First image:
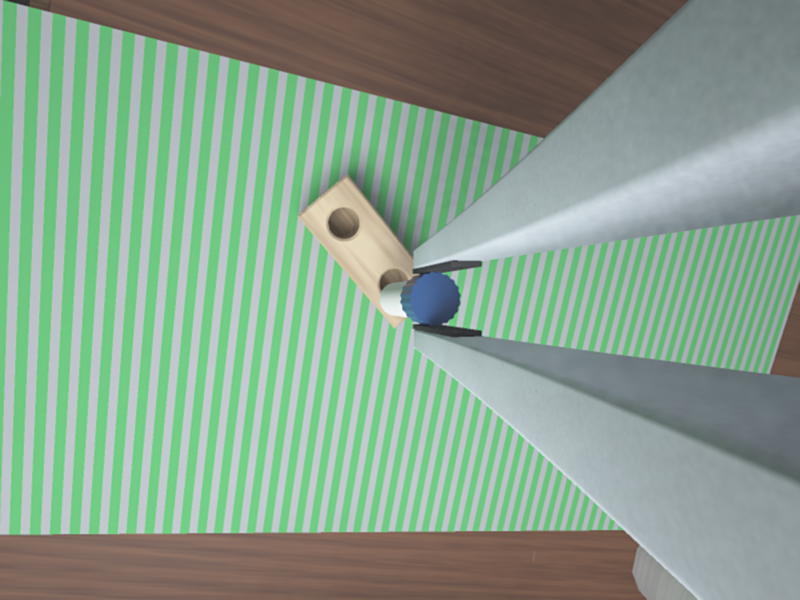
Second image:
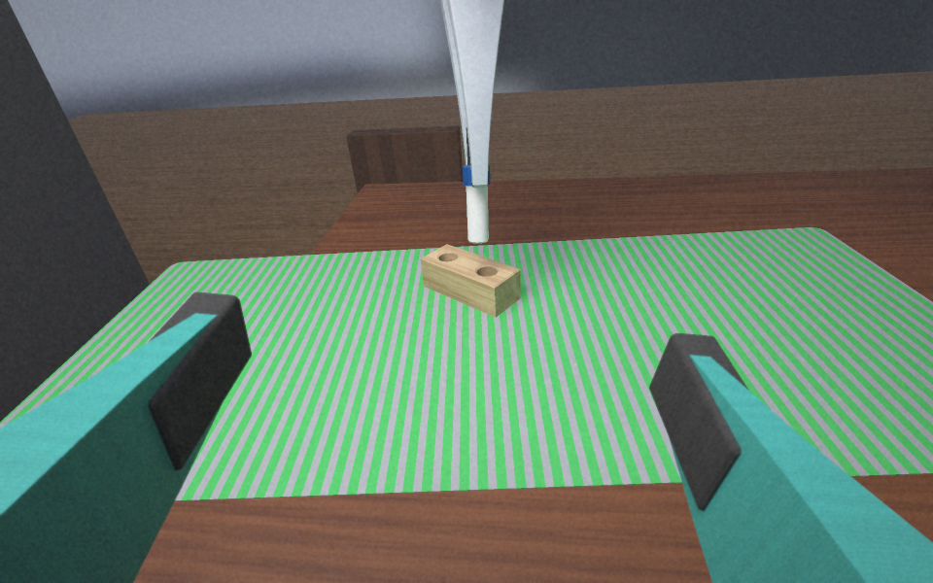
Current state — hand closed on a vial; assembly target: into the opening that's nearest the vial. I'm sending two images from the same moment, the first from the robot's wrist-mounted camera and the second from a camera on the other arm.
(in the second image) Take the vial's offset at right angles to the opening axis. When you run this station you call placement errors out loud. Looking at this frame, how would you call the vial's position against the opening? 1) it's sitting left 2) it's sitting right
1
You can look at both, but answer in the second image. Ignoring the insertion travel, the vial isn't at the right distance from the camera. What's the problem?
It's too close to the camera.
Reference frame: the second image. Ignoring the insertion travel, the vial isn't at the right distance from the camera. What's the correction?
Move it farther from the camera.
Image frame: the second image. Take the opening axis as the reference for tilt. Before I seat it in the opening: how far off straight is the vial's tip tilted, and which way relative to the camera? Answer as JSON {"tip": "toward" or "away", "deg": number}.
{"tip": "toward", "deg": 11.4}
